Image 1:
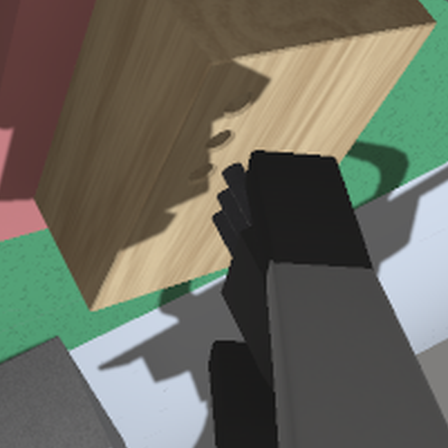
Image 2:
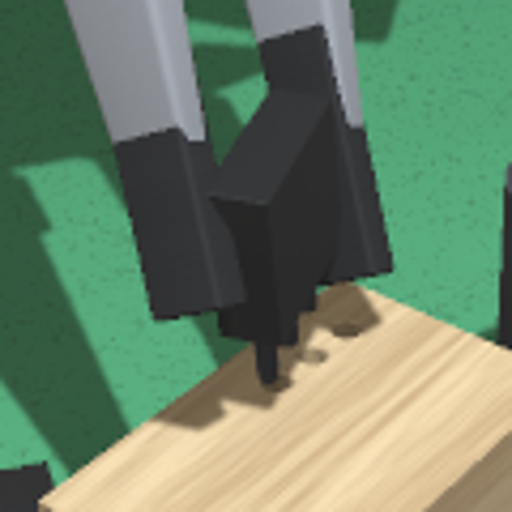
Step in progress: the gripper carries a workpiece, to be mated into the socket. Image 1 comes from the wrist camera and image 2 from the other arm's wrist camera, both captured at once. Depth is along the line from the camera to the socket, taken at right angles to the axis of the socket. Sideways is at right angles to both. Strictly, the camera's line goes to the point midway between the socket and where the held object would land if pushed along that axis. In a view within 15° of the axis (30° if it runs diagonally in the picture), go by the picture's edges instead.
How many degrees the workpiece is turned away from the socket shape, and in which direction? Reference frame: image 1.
19° counterclockwise
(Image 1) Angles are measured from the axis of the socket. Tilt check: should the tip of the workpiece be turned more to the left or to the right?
left
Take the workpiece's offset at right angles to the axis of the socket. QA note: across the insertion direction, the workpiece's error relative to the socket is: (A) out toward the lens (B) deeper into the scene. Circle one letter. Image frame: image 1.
B
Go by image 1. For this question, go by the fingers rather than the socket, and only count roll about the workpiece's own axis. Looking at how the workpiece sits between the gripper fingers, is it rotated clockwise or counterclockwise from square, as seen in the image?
Counterclockwise
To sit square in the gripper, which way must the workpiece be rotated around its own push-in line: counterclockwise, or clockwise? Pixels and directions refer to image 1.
It must be rotated clockwise, by 19 degrees.
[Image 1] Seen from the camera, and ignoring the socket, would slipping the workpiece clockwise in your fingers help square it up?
Yes
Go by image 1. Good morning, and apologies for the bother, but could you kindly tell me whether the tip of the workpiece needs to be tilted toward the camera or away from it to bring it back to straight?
Away
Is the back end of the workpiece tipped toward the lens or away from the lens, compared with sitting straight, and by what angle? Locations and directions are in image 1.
Away from the lens, 4°
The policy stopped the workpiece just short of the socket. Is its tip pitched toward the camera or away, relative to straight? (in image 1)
Its tip is pitched toward the camera.
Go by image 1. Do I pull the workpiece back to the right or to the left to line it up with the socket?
right
